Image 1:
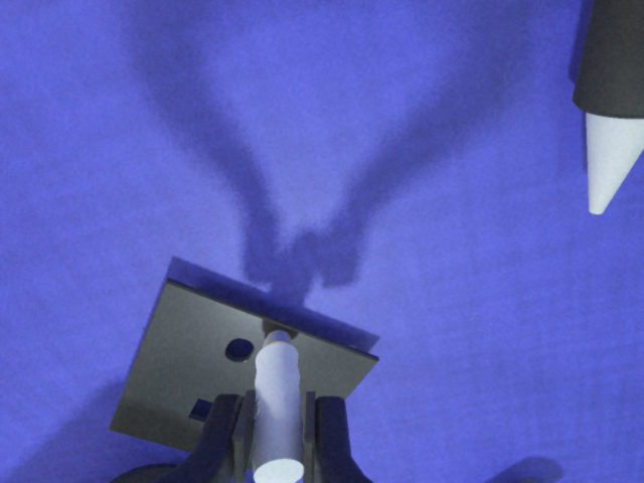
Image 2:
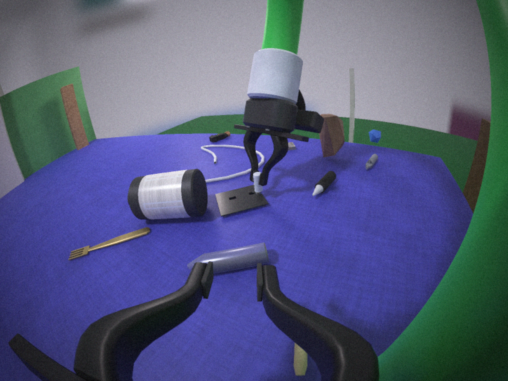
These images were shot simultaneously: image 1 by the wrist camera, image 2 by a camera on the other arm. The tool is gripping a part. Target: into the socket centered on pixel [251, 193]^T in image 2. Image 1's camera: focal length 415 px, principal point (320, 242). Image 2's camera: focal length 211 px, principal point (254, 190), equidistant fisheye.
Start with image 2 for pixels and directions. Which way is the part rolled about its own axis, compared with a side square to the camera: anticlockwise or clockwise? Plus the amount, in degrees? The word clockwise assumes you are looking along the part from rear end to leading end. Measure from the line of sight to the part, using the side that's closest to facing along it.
Unclear from this view: somewhere between 46 degrees clockwise and 30 degrees anticlockwise. A closer look or another angle would help.

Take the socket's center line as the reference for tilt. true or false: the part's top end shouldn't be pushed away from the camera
false

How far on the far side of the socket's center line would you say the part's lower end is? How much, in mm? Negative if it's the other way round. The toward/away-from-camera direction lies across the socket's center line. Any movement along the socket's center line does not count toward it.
-4.5

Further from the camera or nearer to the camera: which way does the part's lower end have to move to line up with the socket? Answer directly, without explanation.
further

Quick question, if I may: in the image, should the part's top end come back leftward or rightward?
It should come back 2° leftward.

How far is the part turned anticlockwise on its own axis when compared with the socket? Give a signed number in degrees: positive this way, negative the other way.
2

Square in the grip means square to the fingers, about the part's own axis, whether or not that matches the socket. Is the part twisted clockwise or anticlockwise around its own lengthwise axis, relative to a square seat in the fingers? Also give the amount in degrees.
23 degrees clockwise
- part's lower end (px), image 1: (276, 341)
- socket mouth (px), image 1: (239, 350)
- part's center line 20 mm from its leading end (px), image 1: (278, 416)
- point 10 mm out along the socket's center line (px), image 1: (231, 383)
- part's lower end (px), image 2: (258, 193)
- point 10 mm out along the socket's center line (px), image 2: (250, 187)
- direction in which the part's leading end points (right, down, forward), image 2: [0.08, 0.79, 0.60]
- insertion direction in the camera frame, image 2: [0.12, 0.85, 0.51]
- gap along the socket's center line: 1.2 mm
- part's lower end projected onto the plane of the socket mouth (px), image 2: (259, 194)
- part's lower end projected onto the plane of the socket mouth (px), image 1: (277, 337)

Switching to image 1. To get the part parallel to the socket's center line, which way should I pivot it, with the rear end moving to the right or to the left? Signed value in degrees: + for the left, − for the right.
7
